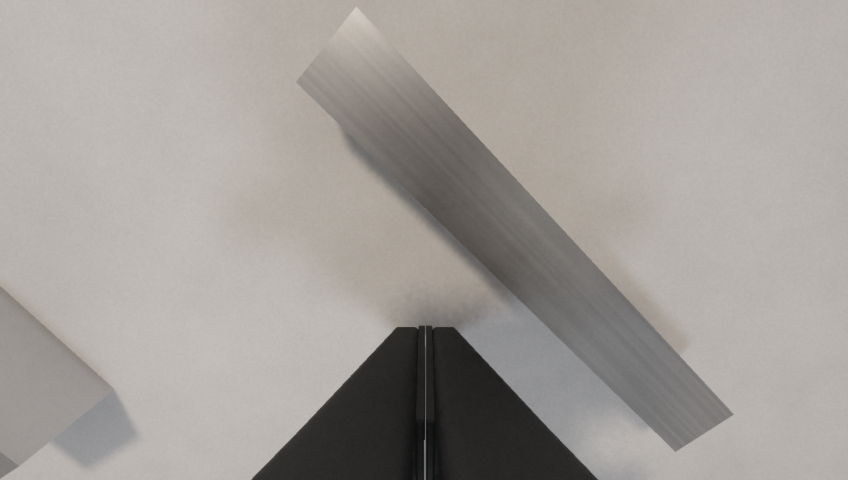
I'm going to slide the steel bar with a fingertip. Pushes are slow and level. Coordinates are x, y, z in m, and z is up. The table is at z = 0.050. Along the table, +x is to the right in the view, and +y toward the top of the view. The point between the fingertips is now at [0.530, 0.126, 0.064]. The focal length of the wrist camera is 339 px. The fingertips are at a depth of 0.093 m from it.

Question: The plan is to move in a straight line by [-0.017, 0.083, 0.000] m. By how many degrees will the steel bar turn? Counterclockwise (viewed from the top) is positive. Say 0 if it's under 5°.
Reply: -16

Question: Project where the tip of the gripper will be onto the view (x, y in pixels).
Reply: [342, 0]

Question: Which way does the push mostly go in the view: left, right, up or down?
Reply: up

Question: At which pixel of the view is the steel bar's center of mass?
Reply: [532, 256]

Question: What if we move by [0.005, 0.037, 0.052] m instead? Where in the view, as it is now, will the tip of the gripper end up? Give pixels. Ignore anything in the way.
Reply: [477, 347]

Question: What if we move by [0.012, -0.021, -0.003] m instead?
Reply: [465, 408]
